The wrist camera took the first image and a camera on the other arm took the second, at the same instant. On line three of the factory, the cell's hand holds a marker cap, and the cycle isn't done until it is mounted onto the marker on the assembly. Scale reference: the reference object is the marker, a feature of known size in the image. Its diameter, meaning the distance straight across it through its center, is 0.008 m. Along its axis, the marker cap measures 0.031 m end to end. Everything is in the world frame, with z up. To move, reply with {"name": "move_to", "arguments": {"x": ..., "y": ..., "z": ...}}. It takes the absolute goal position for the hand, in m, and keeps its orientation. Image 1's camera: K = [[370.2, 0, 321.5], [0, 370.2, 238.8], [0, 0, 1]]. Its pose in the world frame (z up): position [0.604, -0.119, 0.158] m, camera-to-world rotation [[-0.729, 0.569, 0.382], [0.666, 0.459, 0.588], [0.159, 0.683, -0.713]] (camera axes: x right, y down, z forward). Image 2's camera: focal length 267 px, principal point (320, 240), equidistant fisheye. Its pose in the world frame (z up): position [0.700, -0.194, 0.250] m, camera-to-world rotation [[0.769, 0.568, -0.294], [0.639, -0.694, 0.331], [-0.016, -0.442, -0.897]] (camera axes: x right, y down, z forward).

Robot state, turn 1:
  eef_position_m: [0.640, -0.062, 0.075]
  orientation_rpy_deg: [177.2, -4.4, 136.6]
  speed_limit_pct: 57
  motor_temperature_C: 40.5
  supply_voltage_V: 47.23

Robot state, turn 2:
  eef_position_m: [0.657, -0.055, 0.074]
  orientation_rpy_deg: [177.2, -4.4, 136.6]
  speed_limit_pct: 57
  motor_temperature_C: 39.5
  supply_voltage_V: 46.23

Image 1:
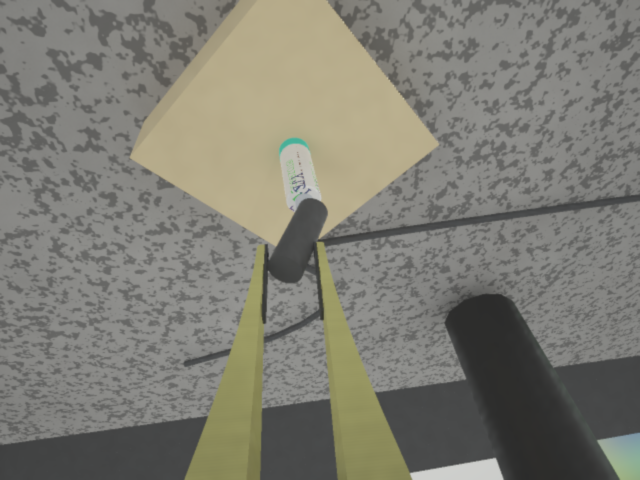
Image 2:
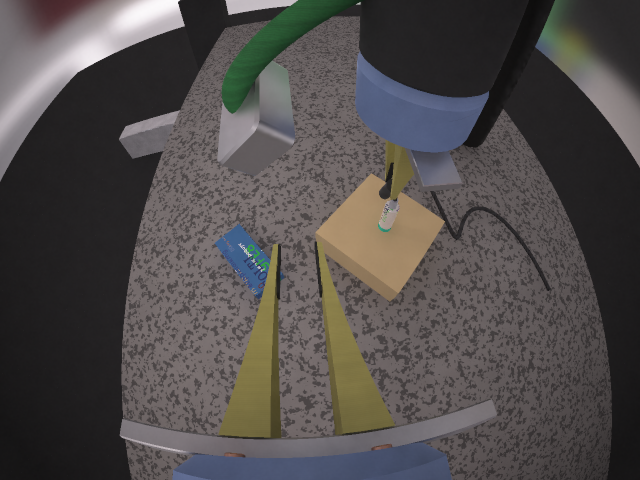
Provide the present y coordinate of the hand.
-0.055
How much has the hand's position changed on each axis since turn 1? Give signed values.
[0.017, 0.007, -0.001]
